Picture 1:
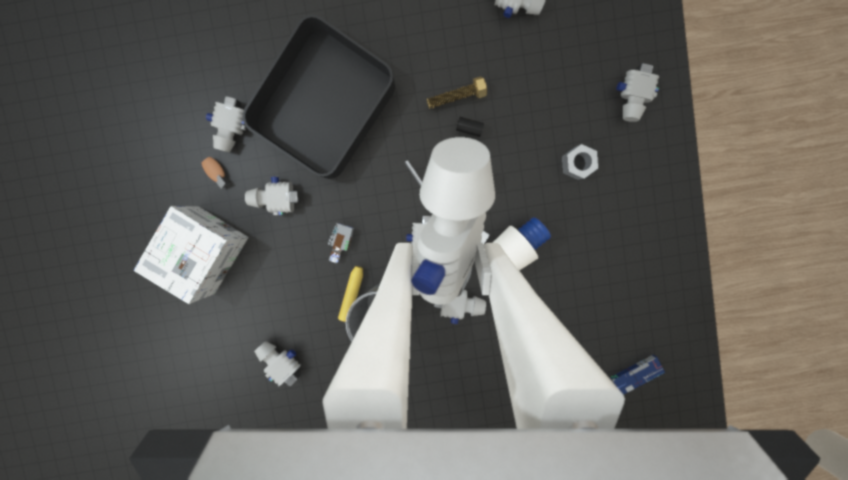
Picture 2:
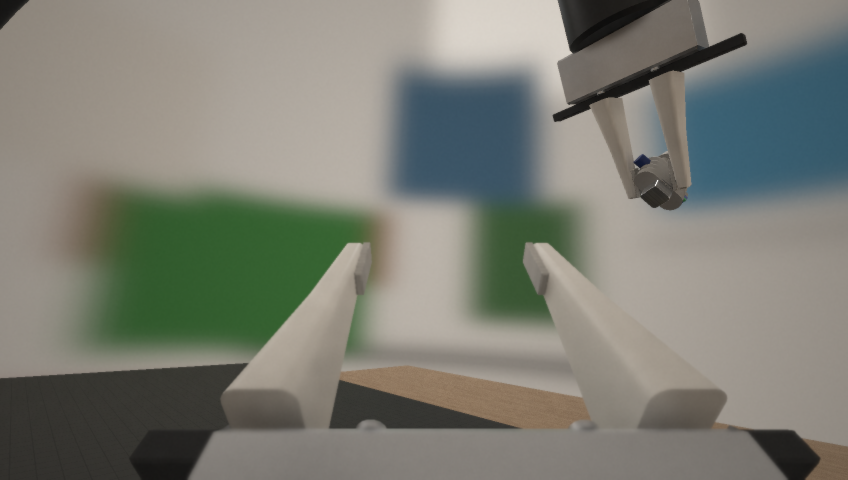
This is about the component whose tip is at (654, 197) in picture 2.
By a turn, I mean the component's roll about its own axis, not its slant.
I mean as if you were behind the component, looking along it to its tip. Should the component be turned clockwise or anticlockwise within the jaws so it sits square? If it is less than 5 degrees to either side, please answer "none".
anticlockwise
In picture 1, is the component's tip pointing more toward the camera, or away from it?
away
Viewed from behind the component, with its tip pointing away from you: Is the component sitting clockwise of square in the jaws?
yes
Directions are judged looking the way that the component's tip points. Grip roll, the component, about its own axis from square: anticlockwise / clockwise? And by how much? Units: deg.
clockwise, 26 degrees
